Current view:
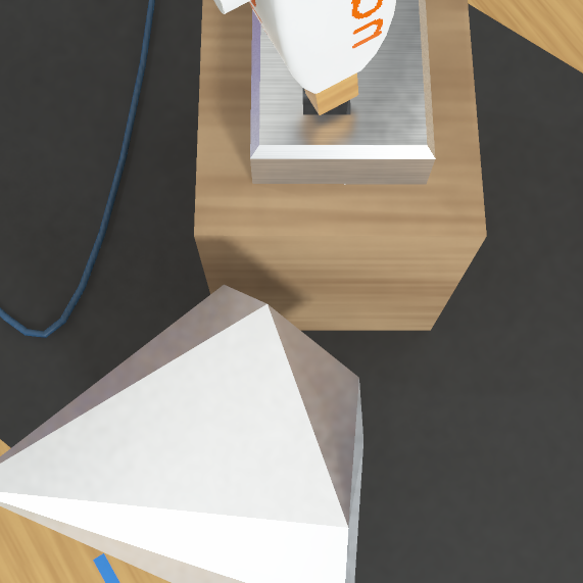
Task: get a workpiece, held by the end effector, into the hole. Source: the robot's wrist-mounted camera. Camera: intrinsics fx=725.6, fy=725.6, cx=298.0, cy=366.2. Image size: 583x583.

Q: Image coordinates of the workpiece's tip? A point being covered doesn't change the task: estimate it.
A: (332, 95)
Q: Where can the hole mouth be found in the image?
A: (326, 100)
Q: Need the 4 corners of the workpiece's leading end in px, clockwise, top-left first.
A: (306, 94), (344, 75), (357, 95), (319, 115)
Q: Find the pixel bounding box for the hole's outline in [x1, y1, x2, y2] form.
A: [302, 86, 350, 114]
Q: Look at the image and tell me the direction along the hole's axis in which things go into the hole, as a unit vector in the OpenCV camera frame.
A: [-0.01, 0.27, 0.96]
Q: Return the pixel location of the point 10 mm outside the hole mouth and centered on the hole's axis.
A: (329, 67)
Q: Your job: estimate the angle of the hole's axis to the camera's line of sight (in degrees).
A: 36 degrees
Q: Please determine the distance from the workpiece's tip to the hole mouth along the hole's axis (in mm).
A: 2 mm
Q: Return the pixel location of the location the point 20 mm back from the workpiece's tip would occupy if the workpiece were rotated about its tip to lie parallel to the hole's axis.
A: (338, 22)
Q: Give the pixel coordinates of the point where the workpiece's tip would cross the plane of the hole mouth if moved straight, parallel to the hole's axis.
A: (331, 102)
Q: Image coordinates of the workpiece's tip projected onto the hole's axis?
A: (327, 93)
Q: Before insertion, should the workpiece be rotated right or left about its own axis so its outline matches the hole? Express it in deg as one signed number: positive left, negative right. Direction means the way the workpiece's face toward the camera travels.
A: 27
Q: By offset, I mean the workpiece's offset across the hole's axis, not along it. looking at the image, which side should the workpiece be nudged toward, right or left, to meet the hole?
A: left
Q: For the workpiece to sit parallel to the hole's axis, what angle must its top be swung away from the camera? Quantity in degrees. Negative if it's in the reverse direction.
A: 1
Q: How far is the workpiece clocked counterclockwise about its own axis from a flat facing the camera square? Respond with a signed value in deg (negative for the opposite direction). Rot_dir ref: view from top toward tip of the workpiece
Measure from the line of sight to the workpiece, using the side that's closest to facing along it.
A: 22
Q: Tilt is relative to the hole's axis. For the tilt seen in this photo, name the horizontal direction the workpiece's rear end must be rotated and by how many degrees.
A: Right, 8°
